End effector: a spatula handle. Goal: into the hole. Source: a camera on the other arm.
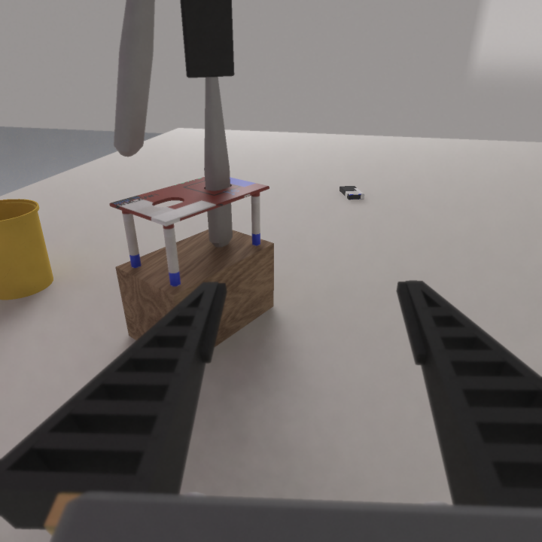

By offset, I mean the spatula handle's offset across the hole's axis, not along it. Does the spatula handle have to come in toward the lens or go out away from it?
in

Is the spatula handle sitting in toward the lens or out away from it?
out

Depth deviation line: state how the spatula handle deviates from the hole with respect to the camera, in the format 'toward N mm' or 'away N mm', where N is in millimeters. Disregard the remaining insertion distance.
away 6.6 mm

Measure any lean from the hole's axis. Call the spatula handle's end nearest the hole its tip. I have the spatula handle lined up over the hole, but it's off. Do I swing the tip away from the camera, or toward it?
Toward the camera.

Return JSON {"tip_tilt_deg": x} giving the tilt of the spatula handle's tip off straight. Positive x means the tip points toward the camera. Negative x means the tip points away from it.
{"tip_tilt_deg": -18}

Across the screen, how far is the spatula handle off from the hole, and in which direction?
15.4 mm to the left

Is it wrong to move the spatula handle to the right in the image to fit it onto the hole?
No

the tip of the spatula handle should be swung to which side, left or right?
right

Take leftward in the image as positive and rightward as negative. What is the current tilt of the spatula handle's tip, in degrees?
12°

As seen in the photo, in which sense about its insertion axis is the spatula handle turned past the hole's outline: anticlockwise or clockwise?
anticlockwise
